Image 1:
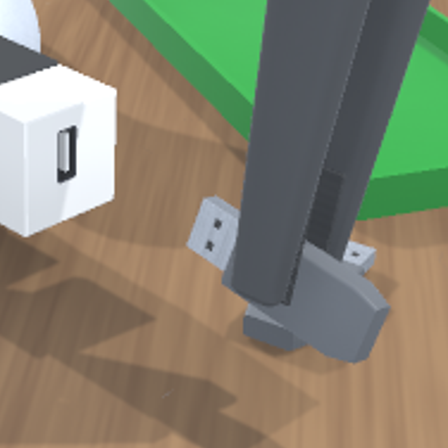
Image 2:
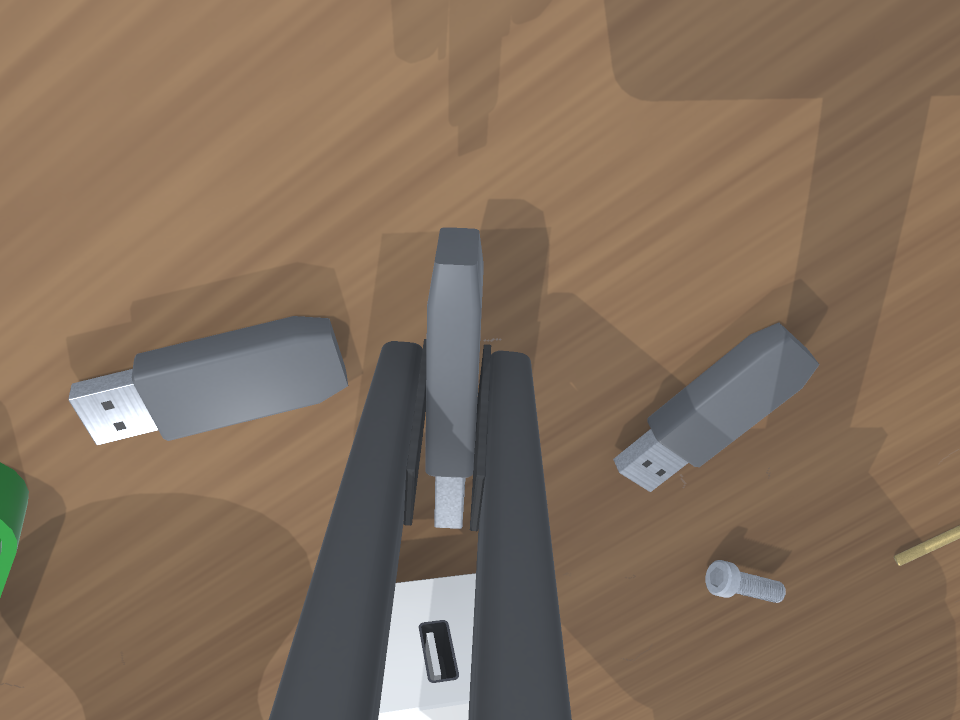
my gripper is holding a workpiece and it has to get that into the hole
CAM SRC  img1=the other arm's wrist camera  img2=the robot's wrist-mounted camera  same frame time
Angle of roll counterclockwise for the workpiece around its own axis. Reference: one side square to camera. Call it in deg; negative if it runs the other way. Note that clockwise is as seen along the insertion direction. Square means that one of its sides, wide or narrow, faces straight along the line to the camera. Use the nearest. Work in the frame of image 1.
26
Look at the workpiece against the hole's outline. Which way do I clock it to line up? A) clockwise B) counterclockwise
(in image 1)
B
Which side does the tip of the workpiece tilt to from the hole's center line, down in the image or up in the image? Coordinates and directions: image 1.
Up
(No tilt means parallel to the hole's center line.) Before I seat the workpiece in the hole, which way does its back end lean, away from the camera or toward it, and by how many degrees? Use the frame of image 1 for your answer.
Away from the camera, by 5 degrees.
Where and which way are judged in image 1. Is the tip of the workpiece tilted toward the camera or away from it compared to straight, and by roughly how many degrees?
Toward the camera, 5°
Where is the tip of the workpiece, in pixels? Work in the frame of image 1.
(200, 220)
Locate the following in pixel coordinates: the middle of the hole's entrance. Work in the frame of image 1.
(66, 154)
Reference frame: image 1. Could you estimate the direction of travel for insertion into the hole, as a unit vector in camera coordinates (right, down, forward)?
[-0.71, -0.39, 0.58]
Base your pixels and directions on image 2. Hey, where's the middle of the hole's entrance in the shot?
(438, 650)
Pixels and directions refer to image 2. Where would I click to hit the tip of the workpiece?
(450, 505)
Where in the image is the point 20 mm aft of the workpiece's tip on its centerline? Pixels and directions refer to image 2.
(453, 405)
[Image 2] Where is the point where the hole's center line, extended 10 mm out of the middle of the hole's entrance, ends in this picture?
(441, 620)
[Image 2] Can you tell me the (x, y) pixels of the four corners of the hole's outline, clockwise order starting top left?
(420, 625), (445, 621), (457, 677), (430, 681)
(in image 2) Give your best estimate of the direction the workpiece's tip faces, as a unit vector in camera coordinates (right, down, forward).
[-0.04, 0.86, 0.51]
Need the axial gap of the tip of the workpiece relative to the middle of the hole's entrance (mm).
42.4
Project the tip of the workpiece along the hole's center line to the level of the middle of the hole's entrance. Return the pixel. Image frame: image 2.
(437, 650)
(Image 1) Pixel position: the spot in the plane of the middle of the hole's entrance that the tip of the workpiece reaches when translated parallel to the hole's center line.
(67, 154)
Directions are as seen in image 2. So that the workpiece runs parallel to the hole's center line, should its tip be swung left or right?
Left
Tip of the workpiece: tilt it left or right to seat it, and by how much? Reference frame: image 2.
Left by 3°
